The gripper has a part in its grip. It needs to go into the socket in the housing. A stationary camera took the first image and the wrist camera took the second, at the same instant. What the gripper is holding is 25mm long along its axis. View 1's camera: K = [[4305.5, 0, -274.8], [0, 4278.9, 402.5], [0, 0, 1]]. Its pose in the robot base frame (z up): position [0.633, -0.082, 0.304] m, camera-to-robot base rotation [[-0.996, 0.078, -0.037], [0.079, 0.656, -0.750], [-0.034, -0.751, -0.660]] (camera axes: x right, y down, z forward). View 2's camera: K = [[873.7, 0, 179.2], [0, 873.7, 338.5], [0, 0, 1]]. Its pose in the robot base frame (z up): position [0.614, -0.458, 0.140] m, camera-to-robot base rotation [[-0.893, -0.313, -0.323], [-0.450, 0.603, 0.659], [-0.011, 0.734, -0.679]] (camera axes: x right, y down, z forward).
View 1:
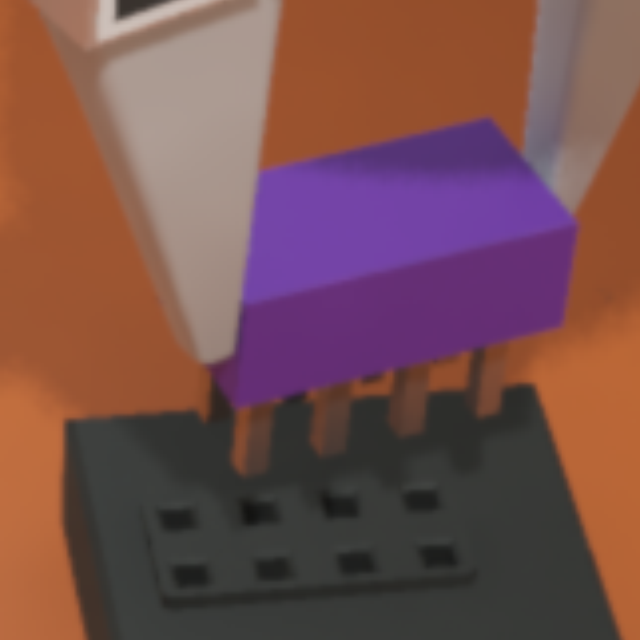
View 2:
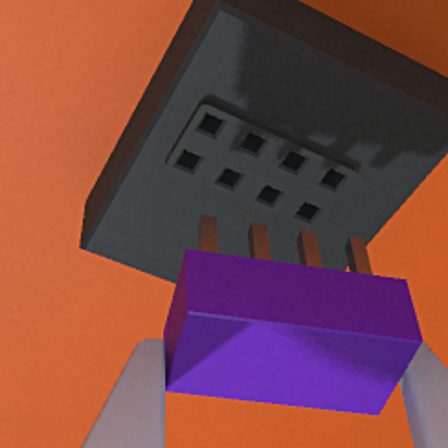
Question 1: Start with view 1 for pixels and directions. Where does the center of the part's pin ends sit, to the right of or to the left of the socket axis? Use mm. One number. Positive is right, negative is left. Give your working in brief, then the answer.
Leading end at [347, 410], socket at [307, 534]
Gap along the axis ≈ 17.5 mm
Pushed straight in, it lands at [336, 545]
Its miss has a component of 29.3 px right
Scale that way ≈ 10.43 px/mm
Offset = 29.3 / 10.43 = 2.8 mm
Final answer: 2.8
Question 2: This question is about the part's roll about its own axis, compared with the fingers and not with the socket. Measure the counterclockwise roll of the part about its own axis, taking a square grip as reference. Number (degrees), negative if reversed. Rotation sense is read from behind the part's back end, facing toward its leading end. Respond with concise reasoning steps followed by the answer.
Across its leading end, its midline runs from [219, 443] to [473, 378]
Square in the fingers, that would run from [232, 458] to [459, 364]
So it's rolled about 10° clockwise
Final answer: -10
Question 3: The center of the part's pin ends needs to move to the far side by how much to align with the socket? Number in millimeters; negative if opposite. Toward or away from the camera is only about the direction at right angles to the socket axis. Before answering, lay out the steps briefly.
View 1: leading end at [347, 410], socket at [307, 534]
View 2: leading end at [274, 251], socket at [261, 171]
Let g be the gap along the axis, d the offset away from view 1's camera, and s the offset to the right in view 1
s ≈ 2.8 mm
In view 1 it looks 12.0 mm out along the axis: 0.73 g + 0.68 d = 12.0
In view 2 it looks 12.8 mm out along the axis: 0.6 g - 0.53 d + 0.6 s = 12.8
Solving: g = 17.5 mm, d = -1.2 mm
Final answer: 1.2
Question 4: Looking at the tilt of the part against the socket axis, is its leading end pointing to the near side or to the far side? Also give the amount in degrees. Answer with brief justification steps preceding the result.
If it were straight, the part would be seen about 49° from end-on
It's seen about 49° from end-on
Its back end leans 49 - 49 = 0°
Final answer: 0°
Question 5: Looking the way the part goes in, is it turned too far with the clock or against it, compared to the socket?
Against it
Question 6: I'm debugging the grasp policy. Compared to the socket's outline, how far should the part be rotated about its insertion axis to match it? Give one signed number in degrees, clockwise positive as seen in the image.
15°
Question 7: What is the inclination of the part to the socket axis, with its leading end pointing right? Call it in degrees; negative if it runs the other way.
-1
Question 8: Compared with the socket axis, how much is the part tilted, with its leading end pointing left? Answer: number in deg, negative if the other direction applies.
1
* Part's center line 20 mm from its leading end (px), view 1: [366, 245]
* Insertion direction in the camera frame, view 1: [0.03, 0.75, 0.66]
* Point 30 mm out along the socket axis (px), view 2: [272, 293]
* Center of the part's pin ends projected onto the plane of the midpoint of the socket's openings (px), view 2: [268, 184]
